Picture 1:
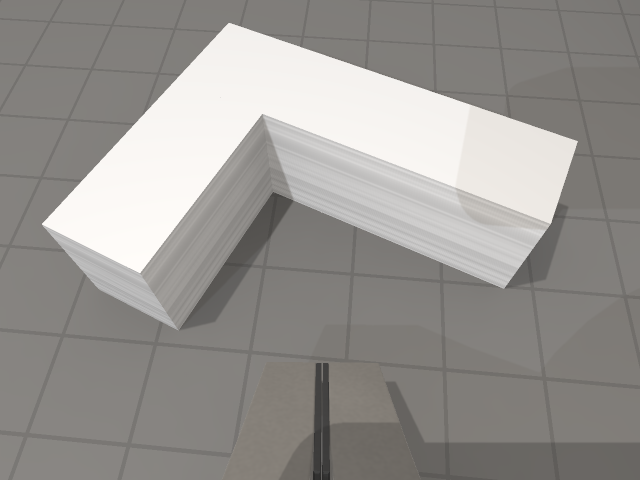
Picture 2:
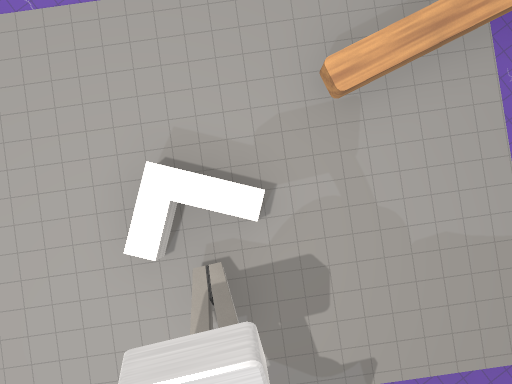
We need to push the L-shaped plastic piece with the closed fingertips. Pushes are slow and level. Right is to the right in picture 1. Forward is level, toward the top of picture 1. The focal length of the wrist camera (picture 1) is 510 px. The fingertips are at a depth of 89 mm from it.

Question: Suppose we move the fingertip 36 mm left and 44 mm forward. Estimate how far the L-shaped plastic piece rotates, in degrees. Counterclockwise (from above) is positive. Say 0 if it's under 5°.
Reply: -35
